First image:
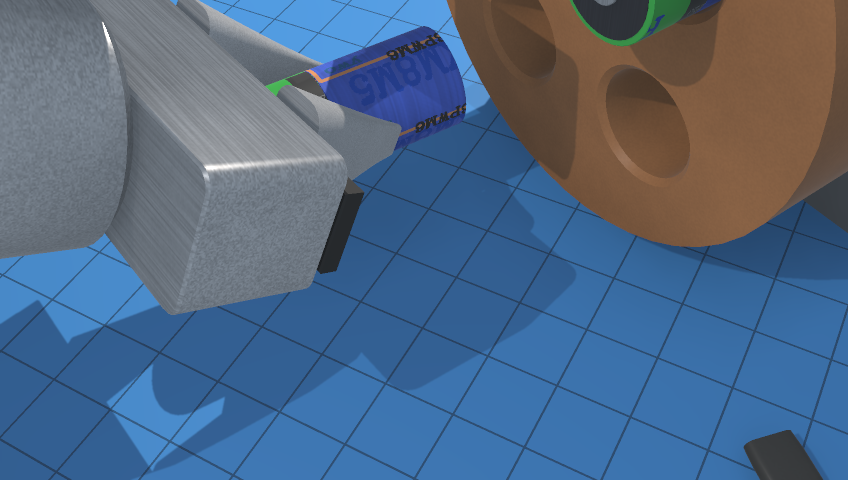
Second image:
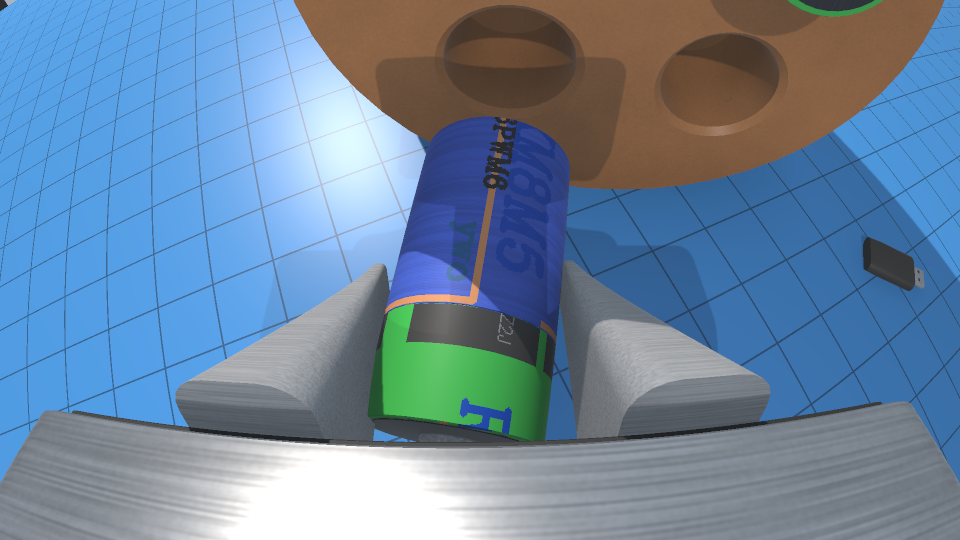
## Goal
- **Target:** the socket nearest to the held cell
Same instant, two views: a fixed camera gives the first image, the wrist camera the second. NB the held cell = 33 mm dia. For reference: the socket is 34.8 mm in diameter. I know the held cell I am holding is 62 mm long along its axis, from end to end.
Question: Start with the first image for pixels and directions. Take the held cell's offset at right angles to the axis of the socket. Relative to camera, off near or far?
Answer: Far
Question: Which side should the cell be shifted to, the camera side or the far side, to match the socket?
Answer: The camera side, 4.3 mm.
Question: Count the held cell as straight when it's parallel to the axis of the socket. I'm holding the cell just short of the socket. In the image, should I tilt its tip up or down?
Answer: Up
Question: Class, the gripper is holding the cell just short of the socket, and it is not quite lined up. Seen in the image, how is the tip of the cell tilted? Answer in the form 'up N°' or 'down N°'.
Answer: down 3°
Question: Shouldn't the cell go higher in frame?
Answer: Yes
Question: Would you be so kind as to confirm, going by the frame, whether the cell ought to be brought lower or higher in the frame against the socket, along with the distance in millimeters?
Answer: Higher, 2.3 mm
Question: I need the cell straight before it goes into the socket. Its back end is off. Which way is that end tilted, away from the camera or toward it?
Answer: Away from the camera.
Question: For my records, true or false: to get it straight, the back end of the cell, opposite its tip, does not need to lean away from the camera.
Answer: True
